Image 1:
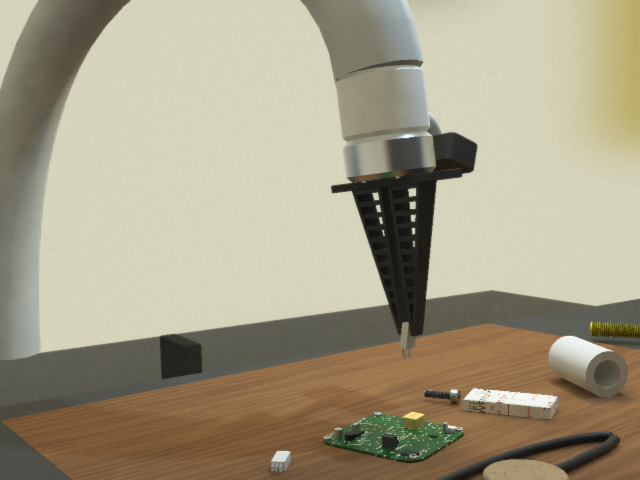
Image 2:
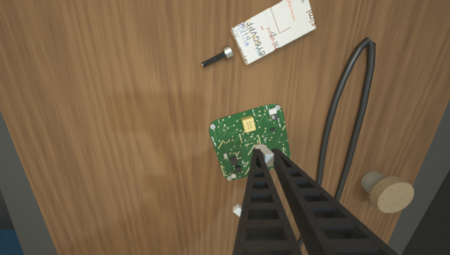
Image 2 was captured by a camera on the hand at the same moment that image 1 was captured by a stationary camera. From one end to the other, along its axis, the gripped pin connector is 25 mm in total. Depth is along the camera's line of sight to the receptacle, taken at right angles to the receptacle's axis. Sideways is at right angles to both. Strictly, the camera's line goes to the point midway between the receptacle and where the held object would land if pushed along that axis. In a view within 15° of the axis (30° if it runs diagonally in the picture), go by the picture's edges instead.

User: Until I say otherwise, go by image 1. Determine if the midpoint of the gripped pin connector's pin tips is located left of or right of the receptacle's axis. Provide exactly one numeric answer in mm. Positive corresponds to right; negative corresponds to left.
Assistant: -4.6

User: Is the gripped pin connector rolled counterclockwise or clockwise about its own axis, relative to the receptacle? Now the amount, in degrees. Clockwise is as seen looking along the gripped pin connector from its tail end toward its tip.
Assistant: Unclear from this view: probably between 33 deg clockwise and 10 deg counterclockwise. A closer look or another angle would help.

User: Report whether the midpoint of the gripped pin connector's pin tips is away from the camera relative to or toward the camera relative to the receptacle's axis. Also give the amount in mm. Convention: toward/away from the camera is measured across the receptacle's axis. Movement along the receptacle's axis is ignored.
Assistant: away, 0.8 mm

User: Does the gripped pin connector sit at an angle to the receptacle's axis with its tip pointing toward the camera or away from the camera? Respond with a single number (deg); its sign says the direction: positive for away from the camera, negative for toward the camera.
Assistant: 1

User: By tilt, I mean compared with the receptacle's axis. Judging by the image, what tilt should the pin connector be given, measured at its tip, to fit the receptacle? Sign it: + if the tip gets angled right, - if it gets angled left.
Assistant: 7°

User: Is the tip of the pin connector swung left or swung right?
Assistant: It's swung left.
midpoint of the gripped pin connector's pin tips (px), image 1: [406, 357]
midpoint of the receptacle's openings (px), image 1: [413, 415]
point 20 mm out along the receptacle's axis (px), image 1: [413, 387]
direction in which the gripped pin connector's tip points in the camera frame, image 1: [-0.09, 0.99, 0.11]
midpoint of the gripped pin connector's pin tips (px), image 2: [256, 146]
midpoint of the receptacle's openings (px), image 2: [249, 125]
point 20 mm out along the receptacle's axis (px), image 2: [254, 132]
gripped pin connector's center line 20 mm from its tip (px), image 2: [266, 157]
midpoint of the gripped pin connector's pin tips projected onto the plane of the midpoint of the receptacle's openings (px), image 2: [245, 128]
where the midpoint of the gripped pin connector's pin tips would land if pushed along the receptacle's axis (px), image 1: [407, 414]

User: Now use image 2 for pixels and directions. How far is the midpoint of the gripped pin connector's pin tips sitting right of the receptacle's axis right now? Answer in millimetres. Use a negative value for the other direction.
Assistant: -4.6
